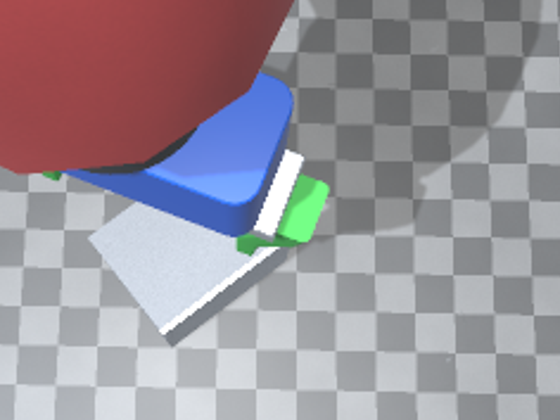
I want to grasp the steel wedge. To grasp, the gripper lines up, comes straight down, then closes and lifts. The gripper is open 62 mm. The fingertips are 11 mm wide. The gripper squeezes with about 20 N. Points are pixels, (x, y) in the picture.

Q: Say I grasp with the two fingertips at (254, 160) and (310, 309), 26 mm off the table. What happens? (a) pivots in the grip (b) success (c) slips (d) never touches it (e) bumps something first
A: c
